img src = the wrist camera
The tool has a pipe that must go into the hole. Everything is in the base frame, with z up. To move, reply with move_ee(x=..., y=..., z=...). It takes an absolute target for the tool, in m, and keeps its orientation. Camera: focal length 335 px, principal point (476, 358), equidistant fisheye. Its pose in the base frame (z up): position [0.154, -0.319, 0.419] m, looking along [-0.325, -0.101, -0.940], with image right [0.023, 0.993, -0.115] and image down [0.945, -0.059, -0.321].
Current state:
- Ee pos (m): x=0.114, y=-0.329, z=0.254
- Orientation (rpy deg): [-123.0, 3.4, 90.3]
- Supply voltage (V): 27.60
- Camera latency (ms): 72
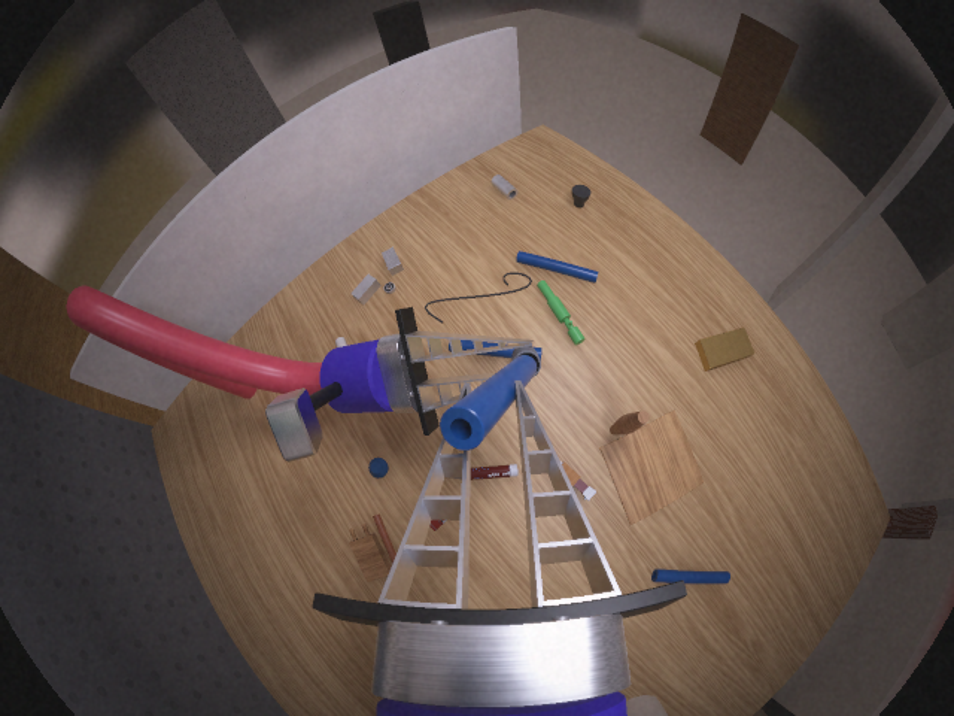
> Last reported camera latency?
72 ms
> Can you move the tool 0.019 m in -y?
move_ee(x=0.114, y=-0.348, z=0.254)
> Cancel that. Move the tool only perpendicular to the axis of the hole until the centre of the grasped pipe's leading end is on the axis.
move_ee(x=0.114, y=-0.327, z=0.254)
